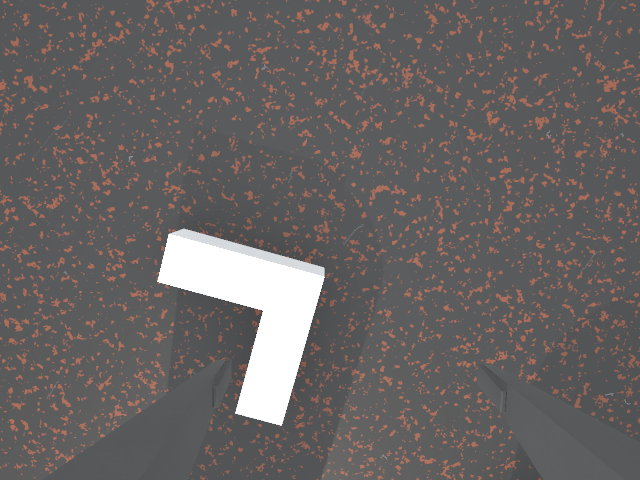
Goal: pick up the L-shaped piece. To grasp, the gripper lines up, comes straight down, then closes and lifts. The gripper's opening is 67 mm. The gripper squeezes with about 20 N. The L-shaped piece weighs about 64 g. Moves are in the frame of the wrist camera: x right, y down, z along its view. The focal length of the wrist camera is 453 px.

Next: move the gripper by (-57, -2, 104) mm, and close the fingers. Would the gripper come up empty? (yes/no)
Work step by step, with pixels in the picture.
Open fingertips: (157, 306) and (291, 308)
Their height above the table: 12 mm
Way in: a finger hits the L-shaped piece at (291, 310).
Answer: yes
